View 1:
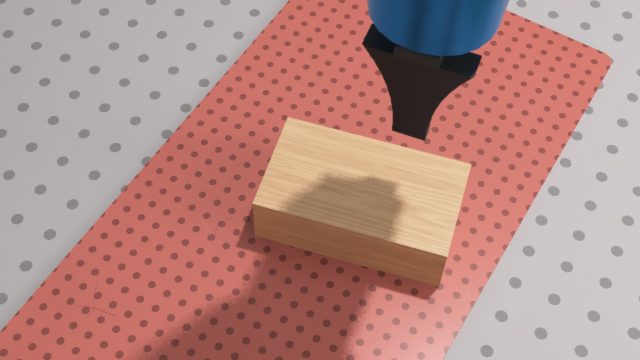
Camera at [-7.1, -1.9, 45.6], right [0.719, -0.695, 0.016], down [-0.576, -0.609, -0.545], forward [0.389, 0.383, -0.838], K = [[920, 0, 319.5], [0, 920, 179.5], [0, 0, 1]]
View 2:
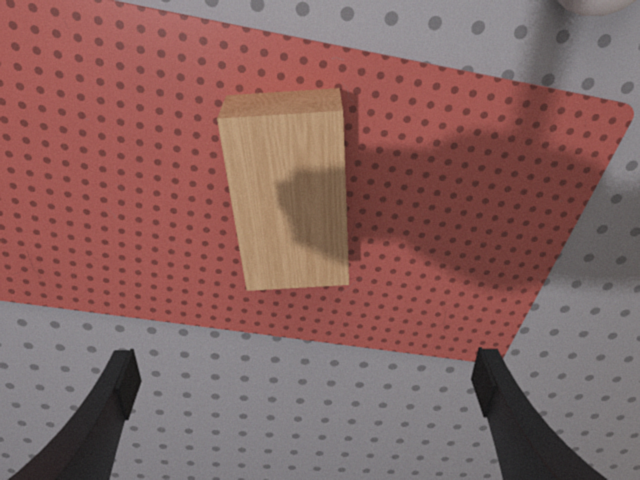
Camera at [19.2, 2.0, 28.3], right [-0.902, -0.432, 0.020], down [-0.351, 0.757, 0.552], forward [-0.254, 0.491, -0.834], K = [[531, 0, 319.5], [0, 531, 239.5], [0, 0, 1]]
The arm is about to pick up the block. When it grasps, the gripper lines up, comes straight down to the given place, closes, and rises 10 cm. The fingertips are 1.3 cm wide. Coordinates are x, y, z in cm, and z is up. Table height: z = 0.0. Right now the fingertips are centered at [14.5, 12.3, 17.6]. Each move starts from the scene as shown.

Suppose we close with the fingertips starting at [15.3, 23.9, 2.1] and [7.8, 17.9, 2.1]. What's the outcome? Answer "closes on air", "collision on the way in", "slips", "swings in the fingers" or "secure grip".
slips

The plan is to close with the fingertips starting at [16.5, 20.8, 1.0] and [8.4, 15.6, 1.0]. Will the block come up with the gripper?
Yes

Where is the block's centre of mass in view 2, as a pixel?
[290, 194]

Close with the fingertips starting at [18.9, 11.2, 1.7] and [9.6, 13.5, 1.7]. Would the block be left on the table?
Yes

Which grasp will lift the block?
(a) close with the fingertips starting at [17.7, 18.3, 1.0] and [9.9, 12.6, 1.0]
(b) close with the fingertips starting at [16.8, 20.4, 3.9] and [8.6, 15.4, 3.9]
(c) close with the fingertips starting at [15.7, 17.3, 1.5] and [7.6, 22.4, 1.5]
(a)

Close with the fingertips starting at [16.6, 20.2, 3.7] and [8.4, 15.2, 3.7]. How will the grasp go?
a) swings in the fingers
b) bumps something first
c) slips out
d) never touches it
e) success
d

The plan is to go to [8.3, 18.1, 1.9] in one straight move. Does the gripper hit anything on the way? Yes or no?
Yes

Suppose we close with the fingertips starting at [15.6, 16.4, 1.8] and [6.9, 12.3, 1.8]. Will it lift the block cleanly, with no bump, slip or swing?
No

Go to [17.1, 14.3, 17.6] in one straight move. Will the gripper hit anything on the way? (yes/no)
no

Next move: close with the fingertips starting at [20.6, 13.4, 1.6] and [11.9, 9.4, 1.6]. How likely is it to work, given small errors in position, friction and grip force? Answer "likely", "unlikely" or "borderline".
likely
